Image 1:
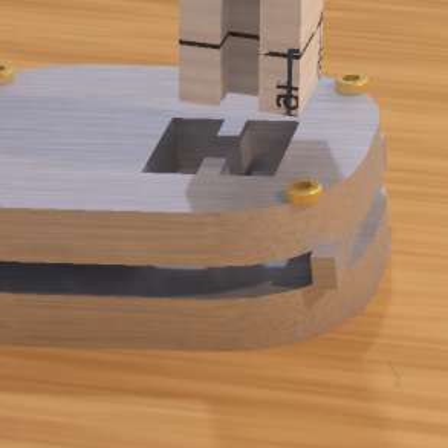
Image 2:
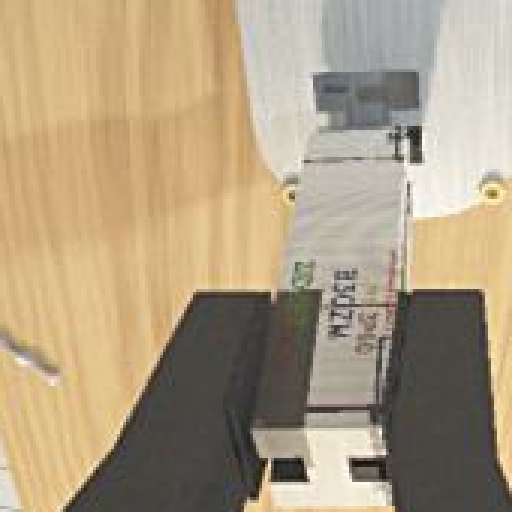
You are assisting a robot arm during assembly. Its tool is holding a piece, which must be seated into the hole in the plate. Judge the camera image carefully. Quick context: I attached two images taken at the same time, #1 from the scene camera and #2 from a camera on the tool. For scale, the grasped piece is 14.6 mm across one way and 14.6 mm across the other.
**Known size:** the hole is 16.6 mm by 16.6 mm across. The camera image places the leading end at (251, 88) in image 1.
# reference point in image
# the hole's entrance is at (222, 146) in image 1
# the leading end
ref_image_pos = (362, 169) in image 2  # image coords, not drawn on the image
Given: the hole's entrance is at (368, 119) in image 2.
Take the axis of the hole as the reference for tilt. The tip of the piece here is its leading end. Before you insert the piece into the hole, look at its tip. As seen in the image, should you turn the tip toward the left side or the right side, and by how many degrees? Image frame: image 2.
The right side, 5 degrees
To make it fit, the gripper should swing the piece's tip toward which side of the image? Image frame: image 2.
Right
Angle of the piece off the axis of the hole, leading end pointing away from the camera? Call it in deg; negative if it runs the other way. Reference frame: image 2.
-5
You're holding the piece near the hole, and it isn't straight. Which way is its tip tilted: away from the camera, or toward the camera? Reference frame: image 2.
toward
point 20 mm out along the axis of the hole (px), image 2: (350, 182)
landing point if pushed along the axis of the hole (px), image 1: (257, 148)
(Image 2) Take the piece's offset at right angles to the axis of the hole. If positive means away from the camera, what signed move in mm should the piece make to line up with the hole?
-4.4 mm
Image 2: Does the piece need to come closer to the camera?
Yes.
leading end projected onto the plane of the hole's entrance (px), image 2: (369, 145)
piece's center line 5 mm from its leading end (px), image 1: (252, 49)
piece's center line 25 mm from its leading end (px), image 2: (348, 277)
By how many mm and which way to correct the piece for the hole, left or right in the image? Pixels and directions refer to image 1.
4.4 mm left
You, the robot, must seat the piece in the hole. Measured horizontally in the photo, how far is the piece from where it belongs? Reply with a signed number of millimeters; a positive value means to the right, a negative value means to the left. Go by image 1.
+4.4 mm
